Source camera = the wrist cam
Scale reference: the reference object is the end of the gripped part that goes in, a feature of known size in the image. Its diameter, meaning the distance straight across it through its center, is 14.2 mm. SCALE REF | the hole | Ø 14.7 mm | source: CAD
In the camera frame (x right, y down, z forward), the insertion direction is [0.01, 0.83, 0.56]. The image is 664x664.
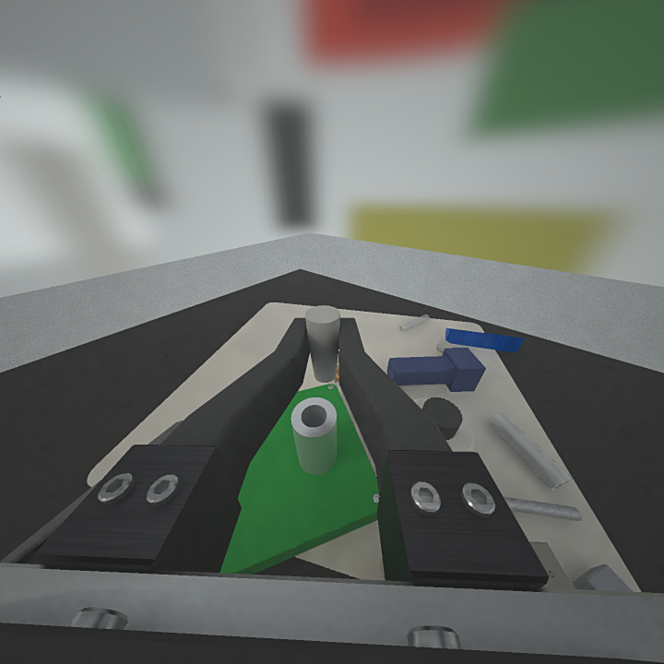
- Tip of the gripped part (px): (325, 374)
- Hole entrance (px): (313, 415)
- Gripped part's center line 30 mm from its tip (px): (323, 327)
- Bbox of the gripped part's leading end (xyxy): [314, 366, 335, 382]
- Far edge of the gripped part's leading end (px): (324, 366)
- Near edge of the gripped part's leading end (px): (326, 382)
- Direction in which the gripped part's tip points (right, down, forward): [0.01, 0.82, 0.58]
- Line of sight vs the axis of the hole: 35°
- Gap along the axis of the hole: 24.5 mm
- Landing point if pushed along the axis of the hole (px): (326, 404)
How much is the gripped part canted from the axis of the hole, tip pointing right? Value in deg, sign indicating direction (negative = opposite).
0
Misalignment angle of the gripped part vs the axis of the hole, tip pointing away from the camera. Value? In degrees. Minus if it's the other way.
1
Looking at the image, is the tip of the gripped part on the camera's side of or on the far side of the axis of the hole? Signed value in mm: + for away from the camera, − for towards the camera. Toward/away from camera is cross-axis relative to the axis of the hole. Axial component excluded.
7.0
